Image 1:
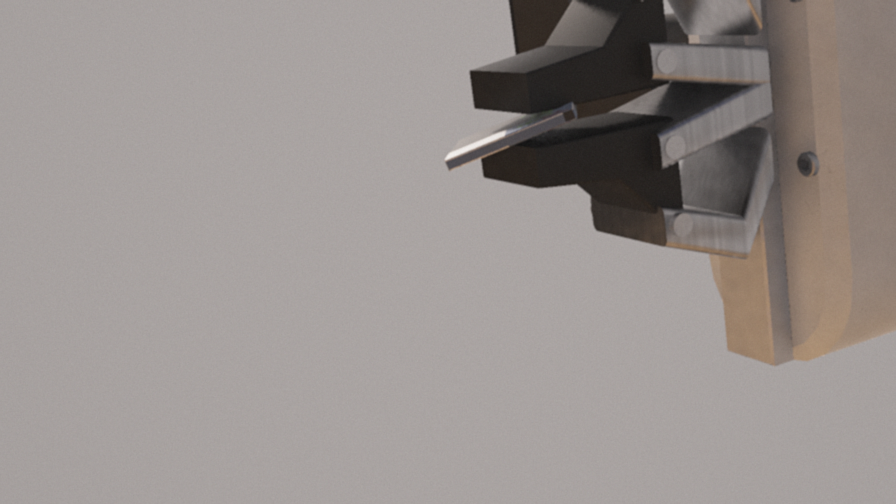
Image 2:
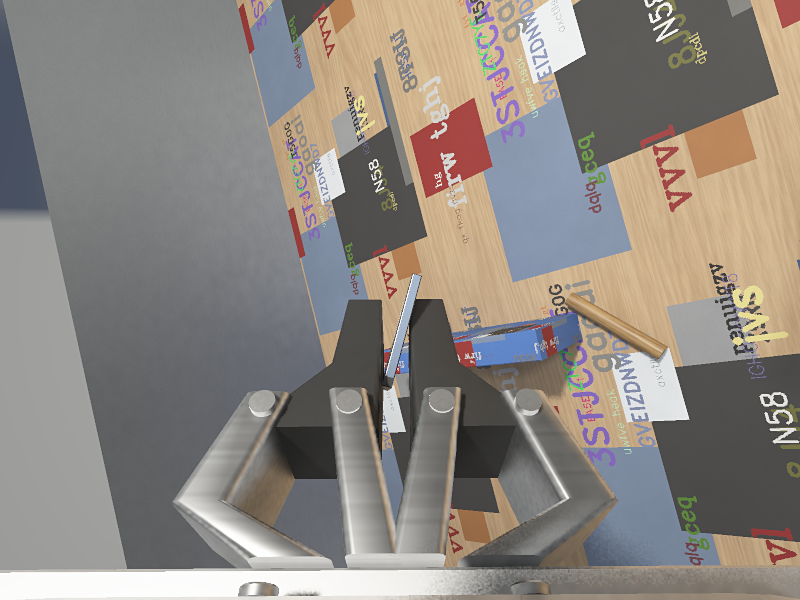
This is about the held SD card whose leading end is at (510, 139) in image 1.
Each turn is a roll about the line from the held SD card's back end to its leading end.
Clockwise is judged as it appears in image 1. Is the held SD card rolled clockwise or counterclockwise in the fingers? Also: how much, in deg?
Counterclockwise, 15 degrees

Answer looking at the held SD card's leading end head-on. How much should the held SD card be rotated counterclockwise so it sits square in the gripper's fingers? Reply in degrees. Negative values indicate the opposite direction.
-15

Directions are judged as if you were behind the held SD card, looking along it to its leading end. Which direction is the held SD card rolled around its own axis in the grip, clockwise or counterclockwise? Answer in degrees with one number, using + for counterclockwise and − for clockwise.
-15

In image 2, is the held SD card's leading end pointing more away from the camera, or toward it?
Away
